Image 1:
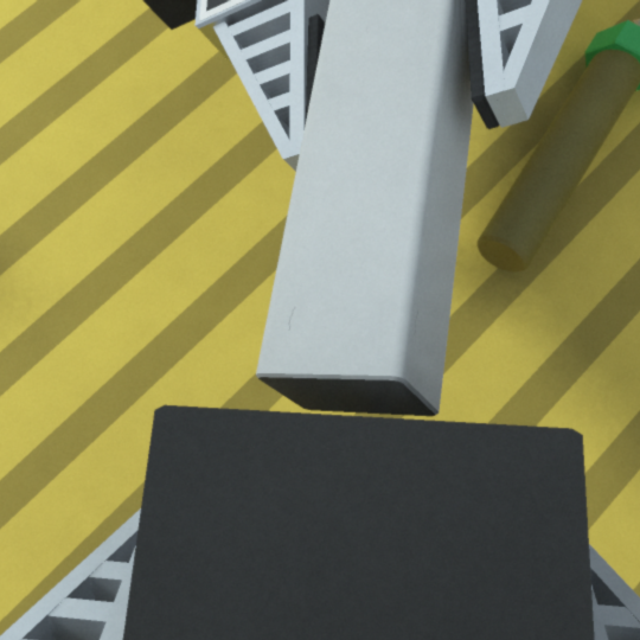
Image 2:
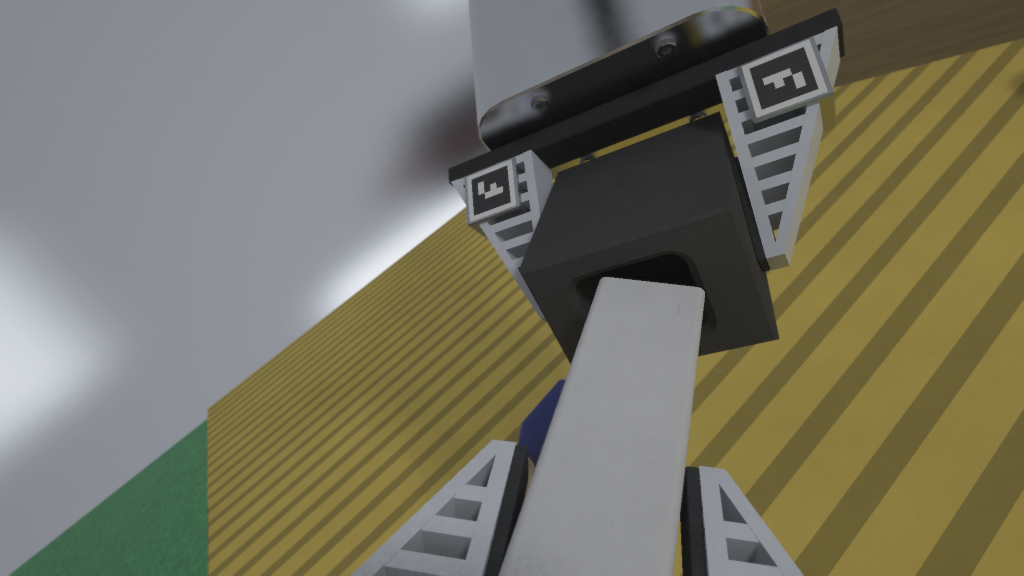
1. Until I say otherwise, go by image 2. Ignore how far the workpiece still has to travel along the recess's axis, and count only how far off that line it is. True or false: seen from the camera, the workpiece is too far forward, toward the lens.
True
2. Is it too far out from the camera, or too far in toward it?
Too far in toward the camera, 3.5 mm.
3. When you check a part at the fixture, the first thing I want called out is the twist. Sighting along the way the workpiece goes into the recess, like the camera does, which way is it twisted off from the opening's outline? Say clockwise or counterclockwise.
clockwise
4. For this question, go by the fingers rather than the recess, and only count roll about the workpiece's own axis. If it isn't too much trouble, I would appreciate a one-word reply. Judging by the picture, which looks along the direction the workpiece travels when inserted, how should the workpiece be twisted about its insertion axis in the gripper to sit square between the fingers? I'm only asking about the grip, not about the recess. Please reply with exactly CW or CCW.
CW
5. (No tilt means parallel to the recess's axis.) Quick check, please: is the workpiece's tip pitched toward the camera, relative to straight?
Yes
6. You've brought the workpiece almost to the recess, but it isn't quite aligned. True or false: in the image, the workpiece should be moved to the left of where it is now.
True
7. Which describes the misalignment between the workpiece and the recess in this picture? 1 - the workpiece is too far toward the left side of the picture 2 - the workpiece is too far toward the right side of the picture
2
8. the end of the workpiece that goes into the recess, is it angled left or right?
right
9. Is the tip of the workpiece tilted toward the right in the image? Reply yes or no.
yes
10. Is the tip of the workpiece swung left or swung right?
It's swung right.
